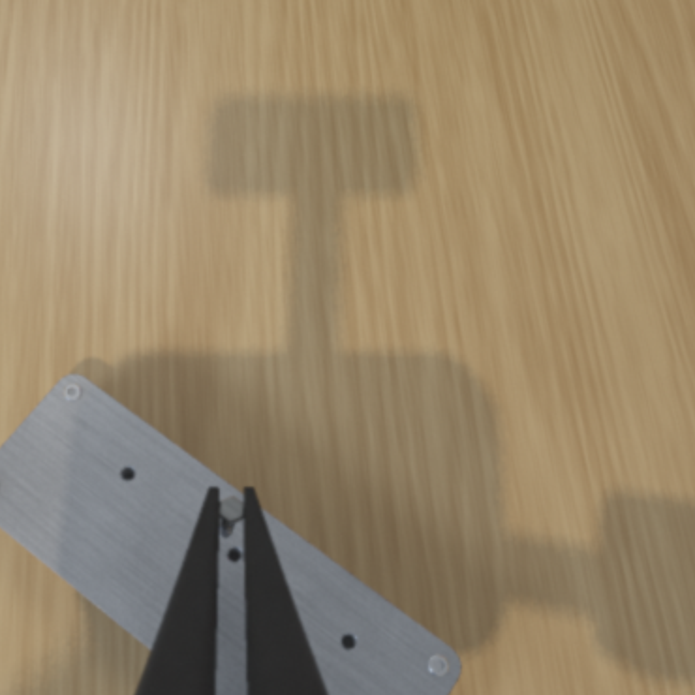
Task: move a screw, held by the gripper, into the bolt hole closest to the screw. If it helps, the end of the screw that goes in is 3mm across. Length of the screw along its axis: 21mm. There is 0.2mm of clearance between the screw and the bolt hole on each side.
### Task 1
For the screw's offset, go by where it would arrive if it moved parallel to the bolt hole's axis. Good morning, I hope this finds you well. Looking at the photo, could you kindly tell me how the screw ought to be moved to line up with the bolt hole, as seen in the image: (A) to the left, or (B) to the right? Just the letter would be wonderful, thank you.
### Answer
B

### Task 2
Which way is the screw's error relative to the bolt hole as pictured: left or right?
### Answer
Left

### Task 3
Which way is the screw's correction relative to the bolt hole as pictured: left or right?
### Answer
Right

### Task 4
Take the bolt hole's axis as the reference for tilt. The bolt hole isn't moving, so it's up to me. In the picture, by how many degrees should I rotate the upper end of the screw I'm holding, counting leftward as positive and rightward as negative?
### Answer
4°
